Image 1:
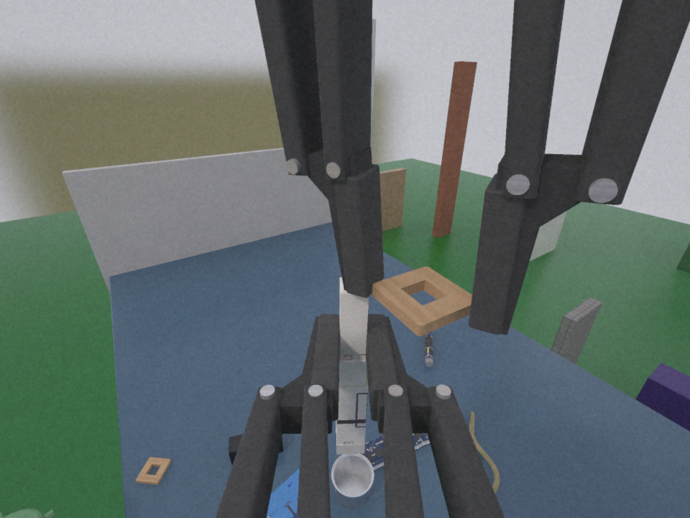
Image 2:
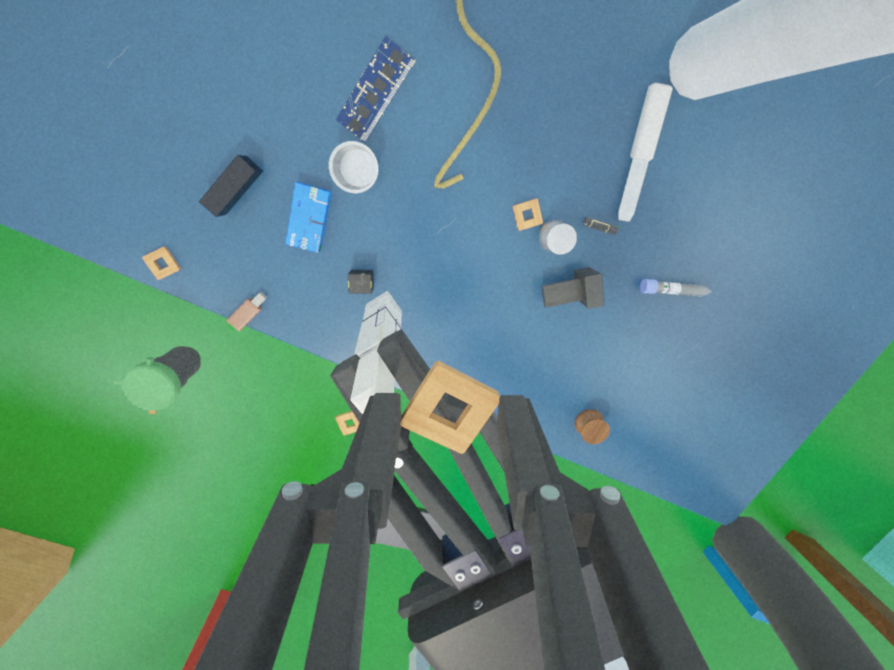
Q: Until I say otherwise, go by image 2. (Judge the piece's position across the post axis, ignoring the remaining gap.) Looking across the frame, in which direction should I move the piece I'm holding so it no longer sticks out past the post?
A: To the left.
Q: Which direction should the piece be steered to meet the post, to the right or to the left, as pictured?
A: It should be steered to the left.
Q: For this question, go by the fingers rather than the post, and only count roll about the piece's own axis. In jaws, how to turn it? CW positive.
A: -29.4°
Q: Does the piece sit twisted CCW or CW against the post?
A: It sits twisted 27.4° CCW.
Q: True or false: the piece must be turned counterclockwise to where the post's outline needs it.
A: False
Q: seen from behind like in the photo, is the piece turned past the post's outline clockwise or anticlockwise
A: anticlockwise
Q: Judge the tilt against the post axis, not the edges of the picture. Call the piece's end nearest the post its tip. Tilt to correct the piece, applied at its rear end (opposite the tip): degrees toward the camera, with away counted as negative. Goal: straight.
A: -1.9°
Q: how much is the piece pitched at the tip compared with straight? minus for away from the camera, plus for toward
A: -1.9°
